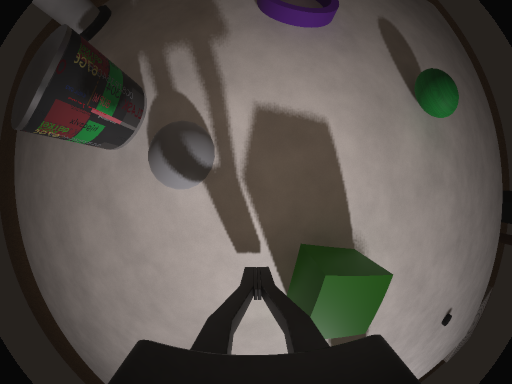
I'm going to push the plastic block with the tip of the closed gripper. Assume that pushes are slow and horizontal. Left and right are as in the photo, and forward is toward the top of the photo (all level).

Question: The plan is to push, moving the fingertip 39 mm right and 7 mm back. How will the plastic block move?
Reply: It slides along with almost no turn.

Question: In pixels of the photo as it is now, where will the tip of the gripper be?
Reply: [303, 276]

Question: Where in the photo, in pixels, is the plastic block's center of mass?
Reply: [333, 289]

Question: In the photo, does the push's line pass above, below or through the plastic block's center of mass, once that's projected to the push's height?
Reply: Through it
